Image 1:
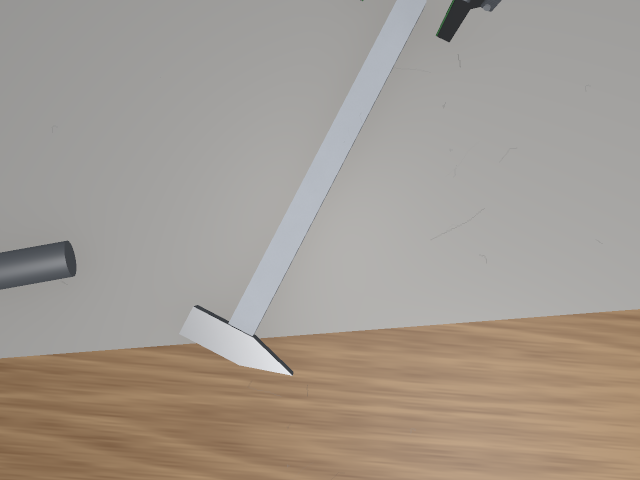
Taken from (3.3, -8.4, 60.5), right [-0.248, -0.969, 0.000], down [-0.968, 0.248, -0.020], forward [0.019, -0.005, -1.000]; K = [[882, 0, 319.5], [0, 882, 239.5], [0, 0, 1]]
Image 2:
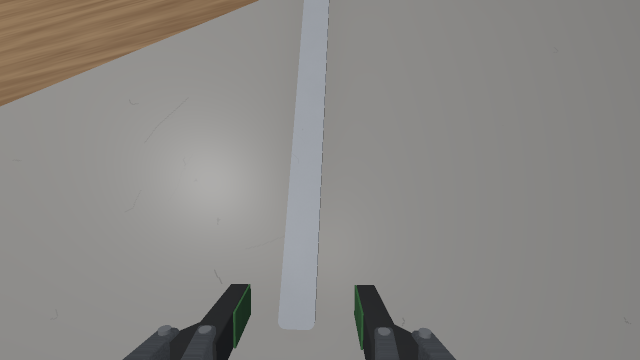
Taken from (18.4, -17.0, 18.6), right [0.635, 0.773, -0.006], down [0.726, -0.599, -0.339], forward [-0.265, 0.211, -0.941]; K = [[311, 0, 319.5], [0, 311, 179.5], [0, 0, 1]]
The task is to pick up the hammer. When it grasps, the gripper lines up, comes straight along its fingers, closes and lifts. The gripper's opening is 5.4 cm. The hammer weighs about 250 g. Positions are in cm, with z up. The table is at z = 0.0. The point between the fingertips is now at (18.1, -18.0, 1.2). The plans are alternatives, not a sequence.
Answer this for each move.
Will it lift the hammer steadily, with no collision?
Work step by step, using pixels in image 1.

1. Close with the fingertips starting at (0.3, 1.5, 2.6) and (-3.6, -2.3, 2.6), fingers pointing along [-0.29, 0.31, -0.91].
Open fingertips: (184, 338) and (254, 382)
Their height above the table: 2.6 cm
Way in: clear.
Between the pads: nothing. They close 0.3 cm short of it.
Answer: No

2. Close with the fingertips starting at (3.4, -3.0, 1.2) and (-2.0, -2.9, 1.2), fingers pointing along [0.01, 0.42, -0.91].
Open fingertips: (241, 274) and (259, 353)
Their height above the table: 1.2 cm
Way in: a finger hits the hammer at (280, 363).
Answer: No

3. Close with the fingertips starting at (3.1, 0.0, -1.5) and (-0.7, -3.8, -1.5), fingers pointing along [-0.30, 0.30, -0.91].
Open fingertips: (204, 289) and (270, 328)
Their height above the table: -1.5 cm
Way in: a finger hits the table at (283, 312).
Answer: No

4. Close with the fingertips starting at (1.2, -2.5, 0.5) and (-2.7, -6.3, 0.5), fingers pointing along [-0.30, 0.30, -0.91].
Open fingertips: (243, 309) and (311, 349)
Their height above the table: 0.5 cm
Way in: a finger hits the hammer at (246, 288).
Answer: No
